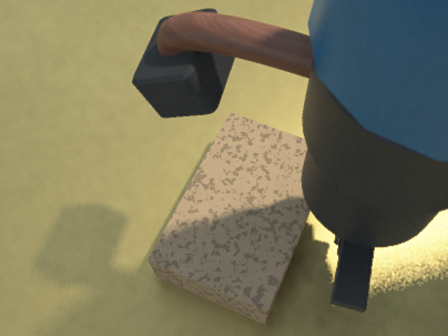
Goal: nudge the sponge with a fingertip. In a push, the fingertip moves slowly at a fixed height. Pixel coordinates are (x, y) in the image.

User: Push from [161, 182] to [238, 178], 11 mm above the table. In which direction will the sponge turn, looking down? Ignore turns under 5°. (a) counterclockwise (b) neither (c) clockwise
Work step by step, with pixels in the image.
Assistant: In the image, it goes mostly right.
The center of mass is at [246, 211].
The push's line passes above the center of mass.
Pushing right, above the center of mass, turns it clockwise.
Answer: c
